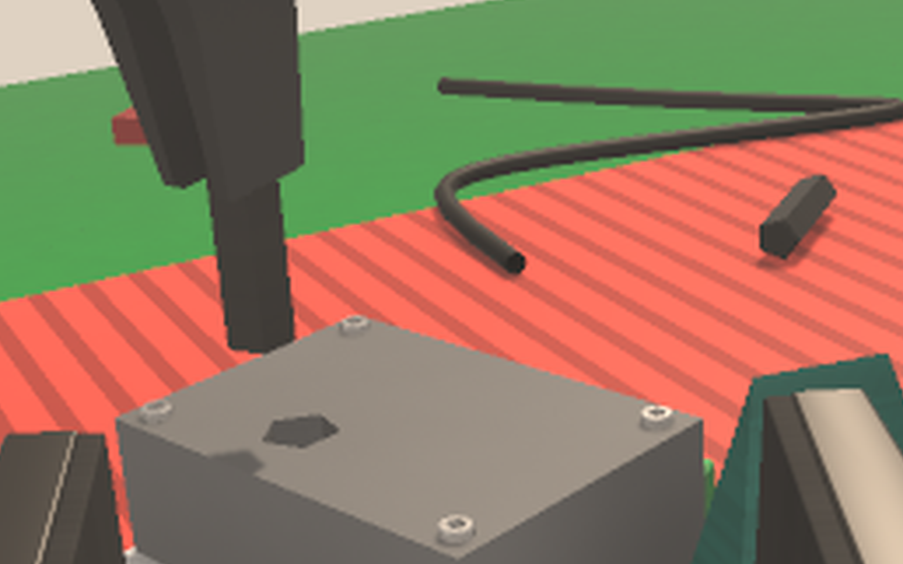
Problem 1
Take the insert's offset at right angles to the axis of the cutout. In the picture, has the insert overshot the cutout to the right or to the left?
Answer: It has overshot to the left.
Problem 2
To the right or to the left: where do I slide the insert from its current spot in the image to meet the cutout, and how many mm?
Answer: To the right, 5 mm
